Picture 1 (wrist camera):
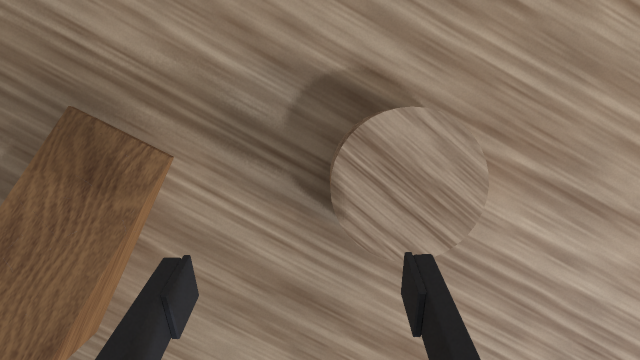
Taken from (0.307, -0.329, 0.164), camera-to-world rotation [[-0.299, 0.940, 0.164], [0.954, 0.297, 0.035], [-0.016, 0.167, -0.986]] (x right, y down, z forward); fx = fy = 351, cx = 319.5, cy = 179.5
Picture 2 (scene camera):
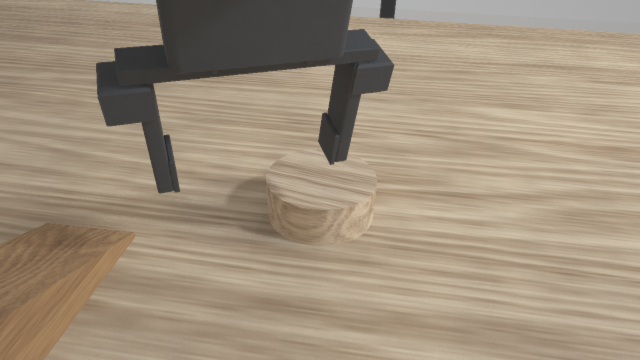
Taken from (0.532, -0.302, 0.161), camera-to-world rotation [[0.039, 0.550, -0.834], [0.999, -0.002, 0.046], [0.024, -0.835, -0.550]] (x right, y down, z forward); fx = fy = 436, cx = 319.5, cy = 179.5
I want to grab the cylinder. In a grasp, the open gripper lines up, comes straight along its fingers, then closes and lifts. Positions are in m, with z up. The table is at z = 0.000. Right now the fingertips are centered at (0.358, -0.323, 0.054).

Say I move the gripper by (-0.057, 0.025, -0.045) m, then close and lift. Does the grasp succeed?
Yes.

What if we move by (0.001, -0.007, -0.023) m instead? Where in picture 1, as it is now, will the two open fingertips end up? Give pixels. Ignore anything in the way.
(200, 247) and (373, 245)

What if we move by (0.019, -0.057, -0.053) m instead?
(112, 228) and (253, 226)

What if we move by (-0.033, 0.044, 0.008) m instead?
(355, 230) and (588, 227)

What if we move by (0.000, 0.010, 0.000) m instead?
(224, 283) and (430, 281)

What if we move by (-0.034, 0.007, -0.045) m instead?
(266, 168) and (421, 165)

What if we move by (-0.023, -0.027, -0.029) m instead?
(171, 173) and (342, 170)
